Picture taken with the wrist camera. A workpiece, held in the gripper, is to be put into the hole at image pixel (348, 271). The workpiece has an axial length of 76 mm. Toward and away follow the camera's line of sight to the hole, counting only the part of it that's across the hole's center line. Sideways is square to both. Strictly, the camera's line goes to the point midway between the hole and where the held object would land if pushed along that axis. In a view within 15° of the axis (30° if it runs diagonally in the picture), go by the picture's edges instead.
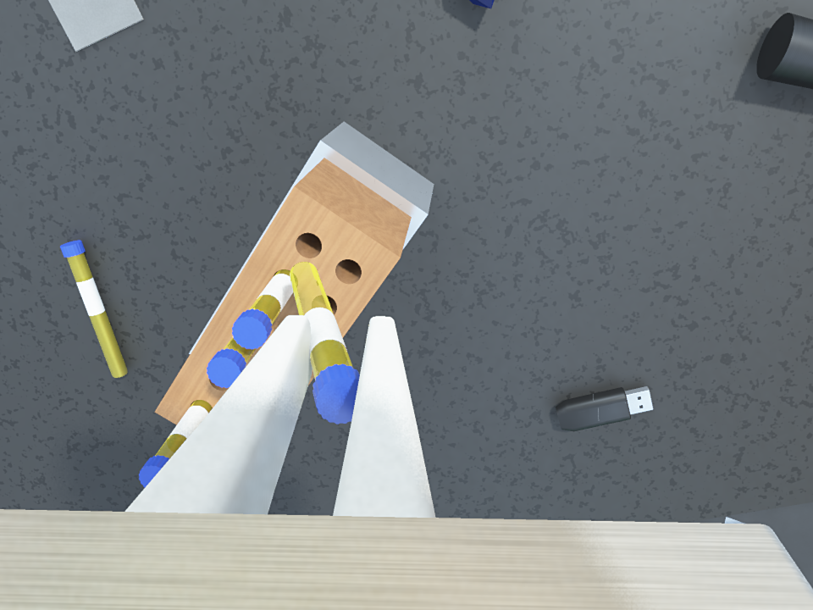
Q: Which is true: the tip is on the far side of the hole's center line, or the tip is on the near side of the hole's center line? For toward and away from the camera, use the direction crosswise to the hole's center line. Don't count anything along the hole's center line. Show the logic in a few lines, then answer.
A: Tip at (303, 274), hole at (348, 271)
Gap along the axis ≈ 29.9 mm
Pushed straight in, it lands at (323, 243)
Its miss has a component of 12.2 px to the near side
Scale that way ≈ 2.78 px/mm
Offset = 12.2 / 2.78 = 4.4 mm
Final answer: Near side
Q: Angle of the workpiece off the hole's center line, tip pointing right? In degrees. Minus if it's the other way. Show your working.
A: Tip at (303, 274)
50 mm back along its center line: (325, 345)
If it were straight, that would be at (255, 348)
The difference has a component of 59.6 px right
At about 4.44 px/mm, that's 59.6 / 4.44 = 13.4 mm
Its tail end leans asin(13.4 / 50) = 16° that way, so its tip points left
Final answer: -16
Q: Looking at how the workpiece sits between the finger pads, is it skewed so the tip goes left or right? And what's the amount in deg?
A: Left, 15°
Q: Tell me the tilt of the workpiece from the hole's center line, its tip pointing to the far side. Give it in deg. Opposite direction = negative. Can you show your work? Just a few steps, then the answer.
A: Tip at (303, 274)
50 mm back along its center line: (325, 345)
If it were straight, that would be at (255, 348)
The difference has a component of 30.7 px to the near side
At about 3.88 px/mm, that's 30.7 / 3.88 = 7.9 mm
Its tail end leans asin(7.9 / 50) = 9° that way, so its tip points to the far side
Final answer: 9
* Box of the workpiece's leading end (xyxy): [290, 262, 316, 285]
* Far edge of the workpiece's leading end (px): (298, 284)
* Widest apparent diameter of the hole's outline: 27 px
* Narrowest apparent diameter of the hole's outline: 24 px
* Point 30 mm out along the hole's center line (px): (332, 305)
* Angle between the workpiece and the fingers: 15°
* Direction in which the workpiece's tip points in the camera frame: [-0.24, -0.36, 0.90]
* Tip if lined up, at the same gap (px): (332, 305)
